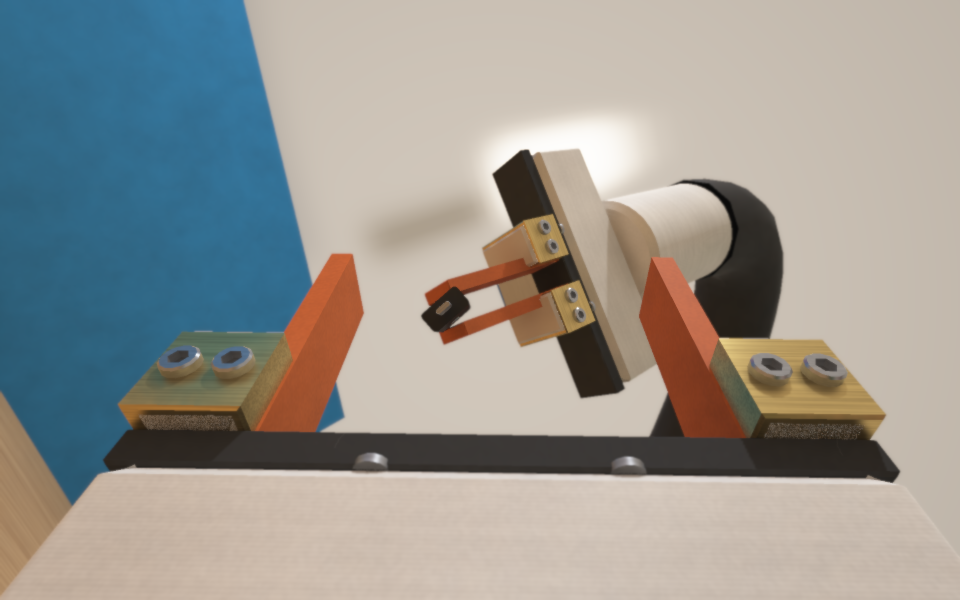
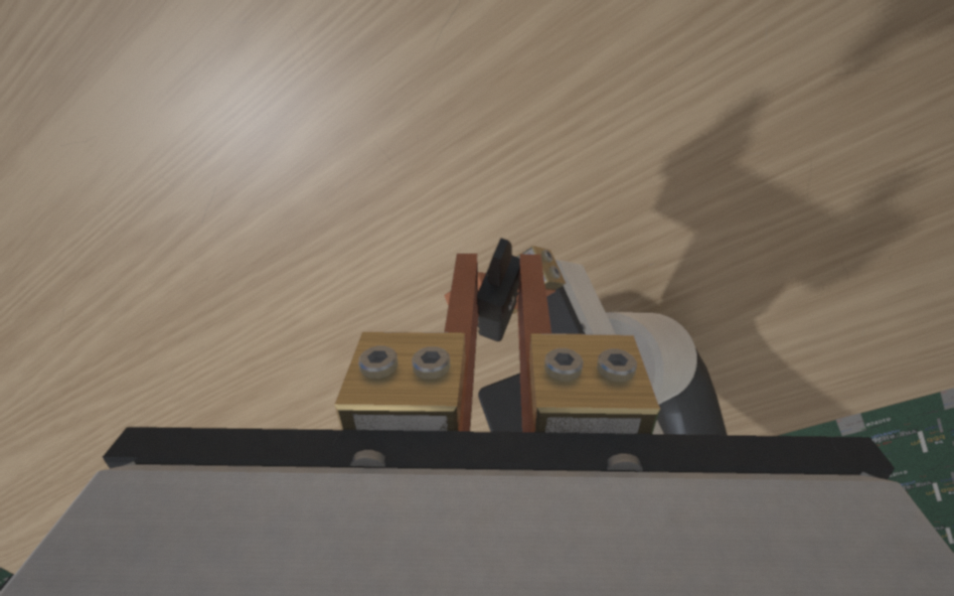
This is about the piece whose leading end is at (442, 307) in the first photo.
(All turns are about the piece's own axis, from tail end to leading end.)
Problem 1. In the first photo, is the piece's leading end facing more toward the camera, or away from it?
Toward
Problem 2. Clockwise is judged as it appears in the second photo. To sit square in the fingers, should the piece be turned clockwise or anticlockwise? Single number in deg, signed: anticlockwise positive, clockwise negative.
20.4
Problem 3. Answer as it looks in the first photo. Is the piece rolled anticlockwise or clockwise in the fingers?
Anticlockwise
